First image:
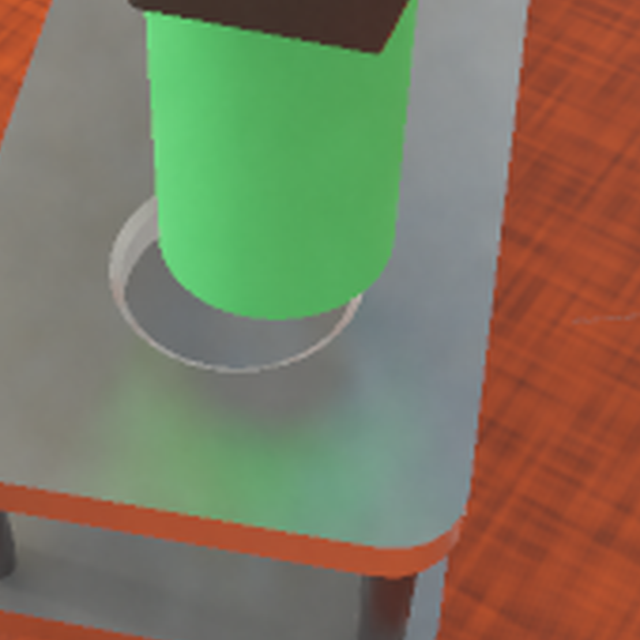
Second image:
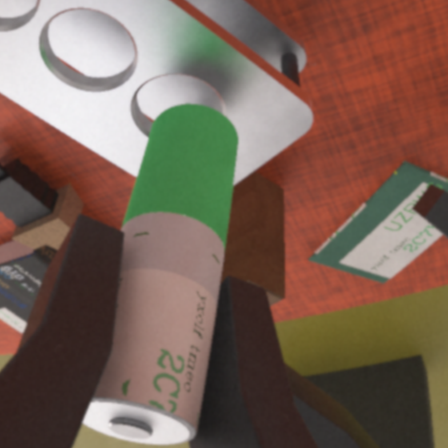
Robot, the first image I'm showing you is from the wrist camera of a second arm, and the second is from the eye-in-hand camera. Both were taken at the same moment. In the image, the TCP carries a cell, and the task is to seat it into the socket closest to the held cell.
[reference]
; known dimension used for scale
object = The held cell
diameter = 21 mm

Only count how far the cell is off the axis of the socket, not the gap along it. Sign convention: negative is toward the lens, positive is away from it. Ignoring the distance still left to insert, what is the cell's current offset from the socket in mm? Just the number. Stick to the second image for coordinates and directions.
-1.7
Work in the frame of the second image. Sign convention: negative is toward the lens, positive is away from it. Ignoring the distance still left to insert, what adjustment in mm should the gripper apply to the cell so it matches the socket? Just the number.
1.7
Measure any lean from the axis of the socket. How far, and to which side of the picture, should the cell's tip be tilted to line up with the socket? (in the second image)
2.9° to the left
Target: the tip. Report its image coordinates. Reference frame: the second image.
[194, 137]
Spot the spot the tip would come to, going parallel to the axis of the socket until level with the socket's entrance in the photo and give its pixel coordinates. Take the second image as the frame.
[198, 110]
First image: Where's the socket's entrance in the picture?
[236, 267]
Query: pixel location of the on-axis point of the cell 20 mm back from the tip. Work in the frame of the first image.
[278, 65]
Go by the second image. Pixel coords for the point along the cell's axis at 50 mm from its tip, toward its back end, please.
[154, 322]
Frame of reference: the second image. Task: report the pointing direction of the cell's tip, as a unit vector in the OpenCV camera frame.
[0.18, -0.64, 0.74]
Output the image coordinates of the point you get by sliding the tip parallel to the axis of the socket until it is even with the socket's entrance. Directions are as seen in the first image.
[273, 298]
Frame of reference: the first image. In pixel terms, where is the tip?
[275, 233]
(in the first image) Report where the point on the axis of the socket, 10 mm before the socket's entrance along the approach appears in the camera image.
[237, 198]
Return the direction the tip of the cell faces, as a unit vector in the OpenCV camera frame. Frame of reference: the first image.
[0.10, 0.63, 0.77]
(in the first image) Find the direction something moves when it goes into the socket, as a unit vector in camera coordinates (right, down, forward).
[0.09, 0.59, 0.80]
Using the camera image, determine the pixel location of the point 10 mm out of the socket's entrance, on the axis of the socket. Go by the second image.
[173, 140]
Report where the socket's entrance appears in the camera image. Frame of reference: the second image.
[178, 113]
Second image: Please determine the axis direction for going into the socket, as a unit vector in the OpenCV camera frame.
[0.13, -0.66, 0.74]
